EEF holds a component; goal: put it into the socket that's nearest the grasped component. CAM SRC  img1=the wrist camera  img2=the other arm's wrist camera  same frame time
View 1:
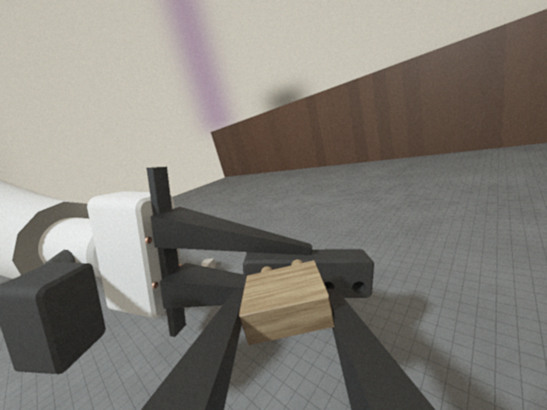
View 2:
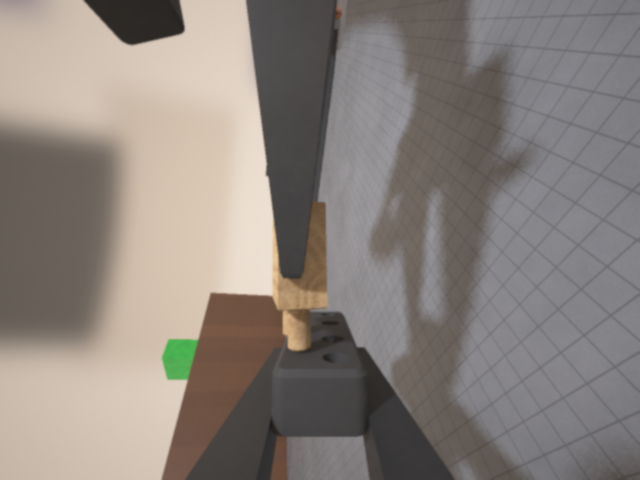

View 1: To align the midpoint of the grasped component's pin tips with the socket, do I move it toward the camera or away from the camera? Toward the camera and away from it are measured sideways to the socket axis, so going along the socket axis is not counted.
Away
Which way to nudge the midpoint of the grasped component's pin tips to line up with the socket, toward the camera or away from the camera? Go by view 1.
Away
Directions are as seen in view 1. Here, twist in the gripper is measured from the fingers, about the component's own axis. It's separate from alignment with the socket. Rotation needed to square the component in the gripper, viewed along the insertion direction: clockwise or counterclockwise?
Clockwise
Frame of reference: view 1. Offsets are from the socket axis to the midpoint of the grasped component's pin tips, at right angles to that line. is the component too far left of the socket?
no
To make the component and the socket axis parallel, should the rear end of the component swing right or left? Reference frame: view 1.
Left
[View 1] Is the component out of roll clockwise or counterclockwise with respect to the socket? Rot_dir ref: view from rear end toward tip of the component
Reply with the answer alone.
Counterclockwise
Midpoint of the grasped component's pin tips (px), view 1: (282, 268)
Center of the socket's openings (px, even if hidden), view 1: (274, 287)
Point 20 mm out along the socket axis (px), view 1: (273, 310)
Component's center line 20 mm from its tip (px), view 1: (284, 287)
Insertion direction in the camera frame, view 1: [0.03, -0.22, 0.98]
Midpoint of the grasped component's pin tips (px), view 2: (295, 340)
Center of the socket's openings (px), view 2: (334, 347)
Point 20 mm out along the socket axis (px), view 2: (334, 284)
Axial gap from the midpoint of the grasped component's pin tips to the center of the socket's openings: 0.6 mm
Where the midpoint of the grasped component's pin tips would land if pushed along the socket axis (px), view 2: (295, 342)
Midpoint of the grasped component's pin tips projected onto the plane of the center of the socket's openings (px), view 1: (282, 267)
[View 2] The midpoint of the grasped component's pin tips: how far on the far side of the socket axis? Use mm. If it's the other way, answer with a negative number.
+5.1
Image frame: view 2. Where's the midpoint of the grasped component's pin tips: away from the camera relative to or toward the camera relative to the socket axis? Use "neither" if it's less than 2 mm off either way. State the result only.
Away
